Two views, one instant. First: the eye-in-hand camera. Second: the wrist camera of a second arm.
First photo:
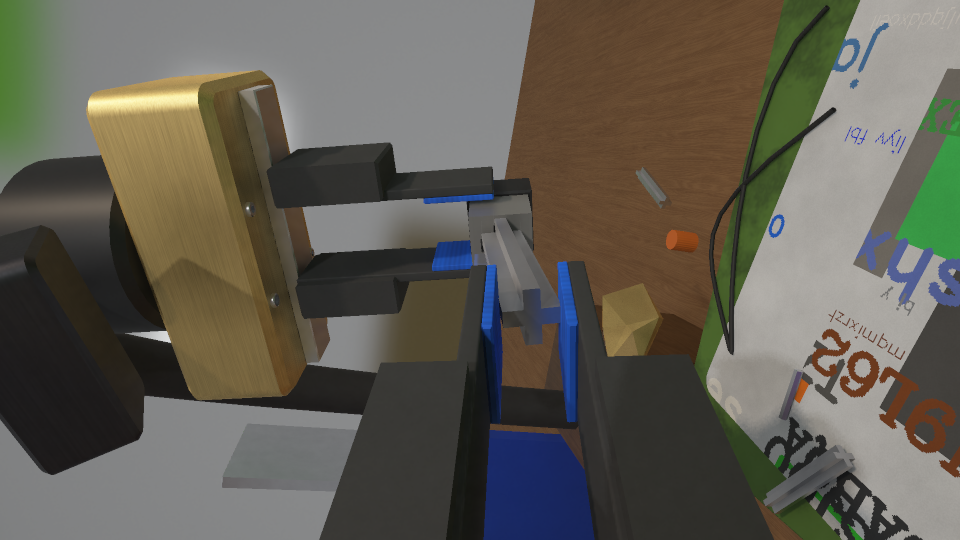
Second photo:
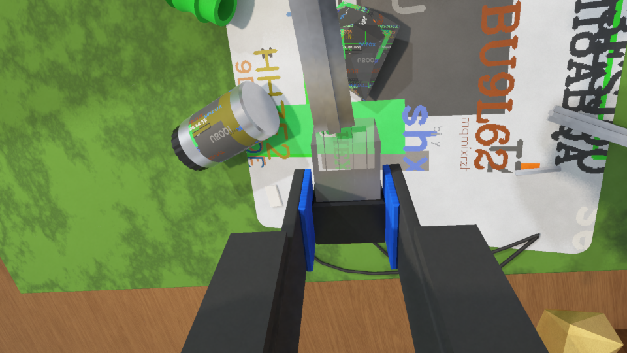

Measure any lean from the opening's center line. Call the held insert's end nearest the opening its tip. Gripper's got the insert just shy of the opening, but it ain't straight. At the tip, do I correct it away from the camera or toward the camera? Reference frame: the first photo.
Toward
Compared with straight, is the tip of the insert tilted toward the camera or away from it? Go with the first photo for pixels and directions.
The tip is tilted 7° away from the camera.
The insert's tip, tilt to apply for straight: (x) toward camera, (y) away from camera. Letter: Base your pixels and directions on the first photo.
x
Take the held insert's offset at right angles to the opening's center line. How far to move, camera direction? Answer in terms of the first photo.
3.0 mm away from the camera.
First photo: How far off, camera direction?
3.0 mm too close to the camera.
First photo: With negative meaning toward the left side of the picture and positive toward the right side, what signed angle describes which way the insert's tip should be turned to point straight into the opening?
+5°
